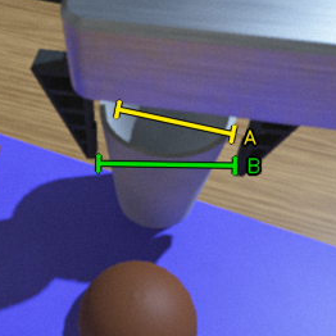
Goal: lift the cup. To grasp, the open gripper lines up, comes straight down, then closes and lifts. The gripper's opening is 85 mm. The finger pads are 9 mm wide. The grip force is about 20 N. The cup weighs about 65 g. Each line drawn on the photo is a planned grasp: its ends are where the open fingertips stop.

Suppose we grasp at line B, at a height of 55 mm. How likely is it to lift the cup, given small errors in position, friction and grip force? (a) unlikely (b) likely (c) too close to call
b
